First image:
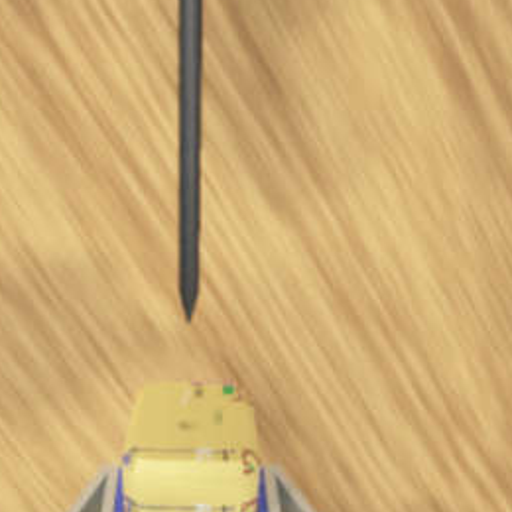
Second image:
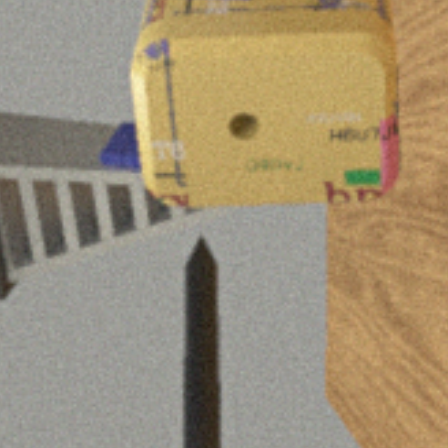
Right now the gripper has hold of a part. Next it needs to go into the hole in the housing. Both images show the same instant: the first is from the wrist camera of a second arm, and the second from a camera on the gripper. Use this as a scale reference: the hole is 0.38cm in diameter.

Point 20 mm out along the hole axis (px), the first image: [188, 323]
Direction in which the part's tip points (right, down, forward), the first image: [-0.01, 0.93, 0.36]
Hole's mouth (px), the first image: [188, 424]
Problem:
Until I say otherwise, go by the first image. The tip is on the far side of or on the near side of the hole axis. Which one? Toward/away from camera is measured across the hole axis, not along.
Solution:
Near side
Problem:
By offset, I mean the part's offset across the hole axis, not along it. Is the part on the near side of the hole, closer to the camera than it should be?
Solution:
Yes
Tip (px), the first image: [188, 322]
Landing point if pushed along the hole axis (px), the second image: [214, 128]
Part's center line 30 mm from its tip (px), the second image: [202, 444]
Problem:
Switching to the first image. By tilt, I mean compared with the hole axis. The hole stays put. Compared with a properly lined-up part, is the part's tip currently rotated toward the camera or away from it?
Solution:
The tip is rotated 4.2° toward the camera.
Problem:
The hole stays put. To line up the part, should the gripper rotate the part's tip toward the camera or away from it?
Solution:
Rotate the tip 4.2° away from the camera.
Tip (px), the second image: [201, 237]
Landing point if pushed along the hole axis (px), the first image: [188, 435]
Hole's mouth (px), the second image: [244, 126]
